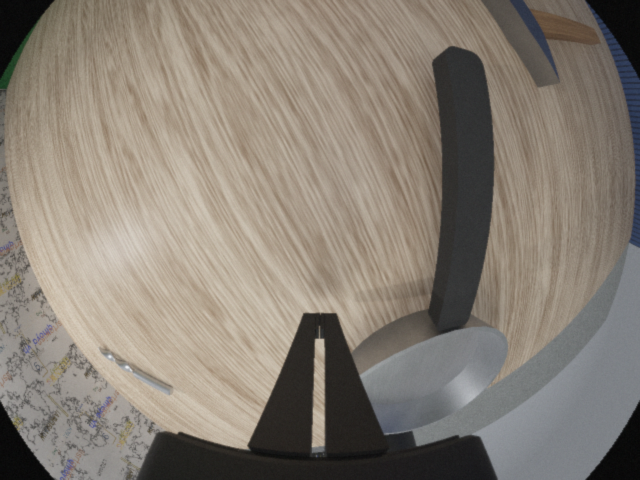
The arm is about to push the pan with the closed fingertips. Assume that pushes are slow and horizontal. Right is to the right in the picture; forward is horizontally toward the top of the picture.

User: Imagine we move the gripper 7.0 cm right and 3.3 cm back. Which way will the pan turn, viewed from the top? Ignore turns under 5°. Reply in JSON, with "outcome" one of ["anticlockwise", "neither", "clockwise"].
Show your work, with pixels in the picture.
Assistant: The push goes from (320, 316) to (422, 347).
In the picture, it goes mostly right.
The center of mass is at (423, 366).
The push's line passes above the center of mass.
Pushing right, above the center of mass, turns it clockwise.
Answer: {"outcome": "clockwise"}
